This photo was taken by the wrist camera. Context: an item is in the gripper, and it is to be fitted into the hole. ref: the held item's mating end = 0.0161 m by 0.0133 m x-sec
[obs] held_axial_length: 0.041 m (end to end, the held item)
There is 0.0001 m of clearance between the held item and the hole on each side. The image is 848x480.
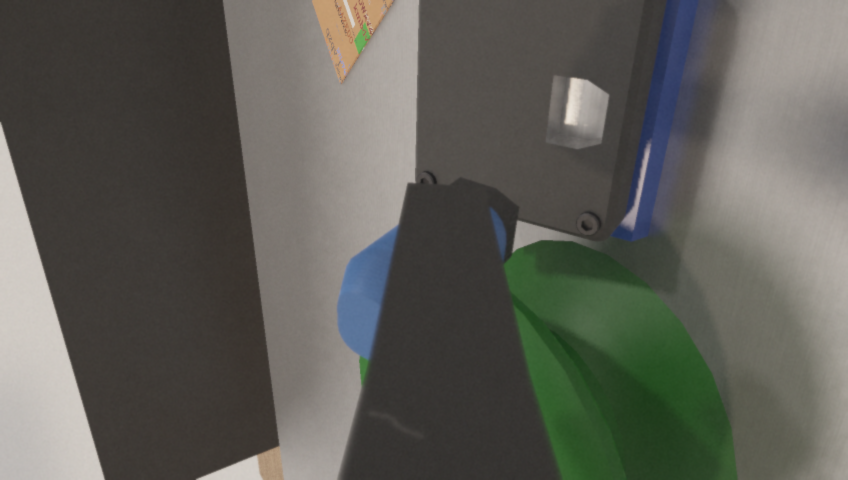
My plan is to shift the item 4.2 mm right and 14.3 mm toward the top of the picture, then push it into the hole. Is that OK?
Not yet. Tilt the item's rear end 3° toward the top of the picture, pivoting on its leading end. Turn it 4° counterclockwise, as seen from its rear end. Then make that move, and slide it straight in.

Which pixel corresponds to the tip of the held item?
(486, 221)

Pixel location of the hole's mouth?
(576, 114)

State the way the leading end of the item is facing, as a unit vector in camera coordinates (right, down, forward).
[0.53, -0.42, 0.73]

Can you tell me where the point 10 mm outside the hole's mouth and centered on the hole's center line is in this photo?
(561, 124)

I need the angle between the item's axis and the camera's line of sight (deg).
37°

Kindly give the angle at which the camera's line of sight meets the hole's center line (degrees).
23°

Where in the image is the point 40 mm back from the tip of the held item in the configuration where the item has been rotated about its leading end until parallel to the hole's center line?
(367, 312)

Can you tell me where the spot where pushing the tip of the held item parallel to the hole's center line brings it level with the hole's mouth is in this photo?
(554, 169)
